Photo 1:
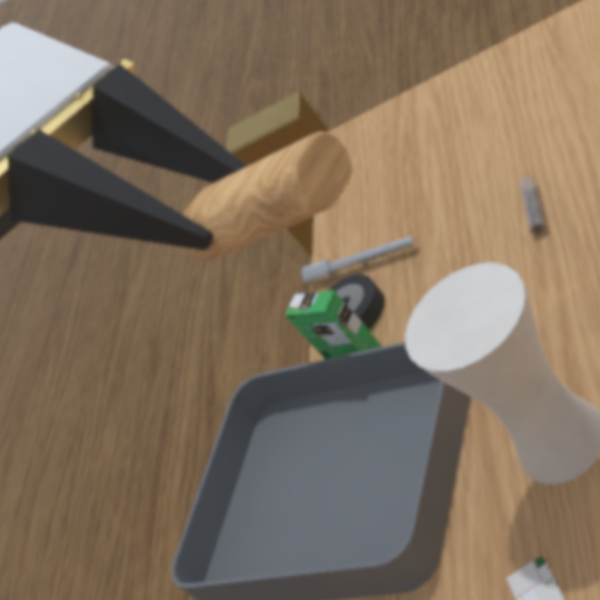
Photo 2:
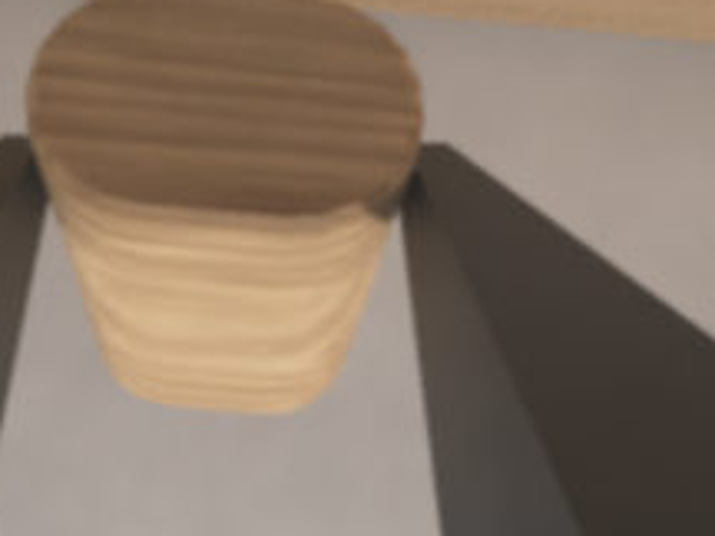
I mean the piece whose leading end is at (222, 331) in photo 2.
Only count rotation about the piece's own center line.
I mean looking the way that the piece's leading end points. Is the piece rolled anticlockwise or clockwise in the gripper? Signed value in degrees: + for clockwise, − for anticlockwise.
4.1
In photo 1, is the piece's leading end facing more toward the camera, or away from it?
Toward
